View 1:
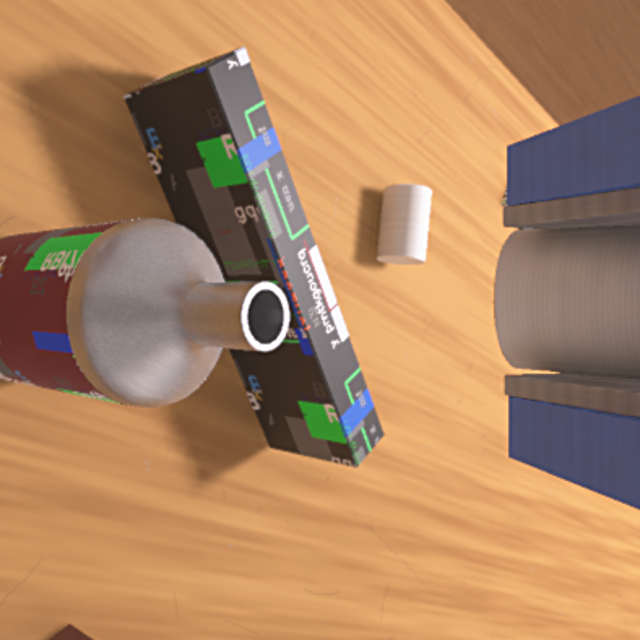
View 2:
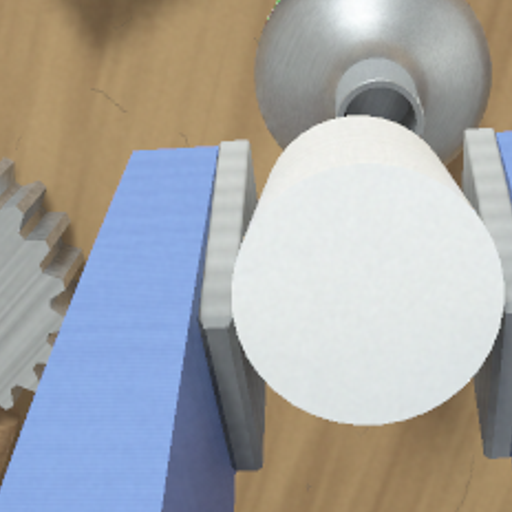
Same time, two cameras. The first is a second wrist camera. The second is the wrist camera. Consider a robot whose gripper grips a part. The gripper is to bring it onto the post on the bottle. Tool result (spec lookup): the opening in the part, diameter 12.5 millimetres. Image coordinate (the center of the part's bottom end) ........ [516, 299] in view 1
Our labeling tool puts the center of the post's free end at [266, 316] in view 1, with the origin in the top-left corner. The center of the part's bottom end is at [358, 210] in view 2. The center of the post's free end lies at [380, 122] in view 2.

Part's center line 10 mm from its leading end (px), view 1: [617, 301]
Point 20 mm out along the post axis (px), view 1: [378, 320]
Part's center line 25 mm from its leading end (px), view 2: [367, 292]
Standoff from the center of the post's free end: 37 mm
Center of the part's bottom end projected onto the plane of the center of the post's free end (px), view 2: [354, 108]
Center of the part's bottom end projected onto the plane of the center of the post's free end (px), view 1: [274, 297]
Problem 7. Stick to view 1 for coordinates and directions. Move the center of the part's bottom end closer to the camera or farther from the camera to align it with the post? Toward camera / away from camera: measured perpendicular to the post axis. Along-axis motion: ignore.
Closer
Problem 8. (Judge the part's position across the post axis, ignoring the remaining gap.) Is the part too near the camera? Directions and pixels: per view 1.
No
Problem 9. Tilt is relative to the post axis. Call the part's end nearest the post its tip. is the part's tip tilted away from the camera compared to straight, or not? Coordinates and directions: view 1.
no
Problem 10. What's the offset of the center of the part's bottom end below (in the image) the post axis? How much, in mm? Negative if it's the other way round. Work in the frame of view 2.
-2
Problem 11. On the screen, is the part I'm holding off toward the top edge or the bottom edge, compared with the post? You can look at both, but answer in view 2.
top
